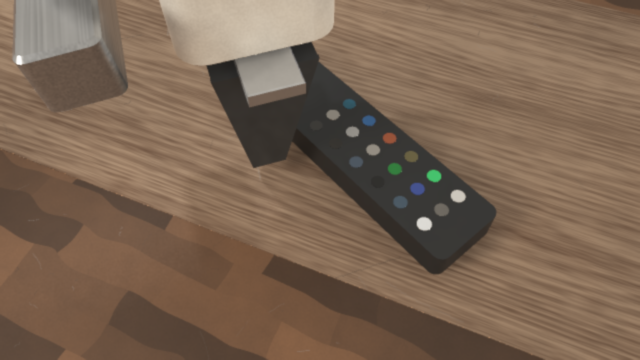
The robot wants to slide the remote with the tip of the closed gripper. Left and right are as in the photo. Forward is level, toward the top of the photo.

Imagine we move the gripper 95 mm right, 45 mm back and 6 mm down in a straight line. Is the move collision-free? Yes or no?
No
